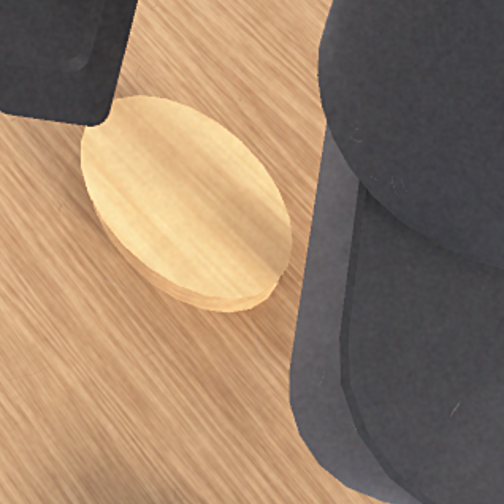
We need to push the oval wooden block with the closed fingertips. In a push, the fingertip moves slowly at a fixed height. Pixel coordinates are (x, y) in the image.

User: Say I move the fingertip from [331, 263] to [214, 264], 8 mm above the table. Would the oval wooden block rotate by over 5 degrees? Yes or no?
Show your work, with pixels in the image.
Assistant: In the image, it goes mostly left.
The center of mass is at [183, 203].
The push's line passes below the center of mass.
Pushing left, below the center of mass, turns it clockwise.
Answer: Yes
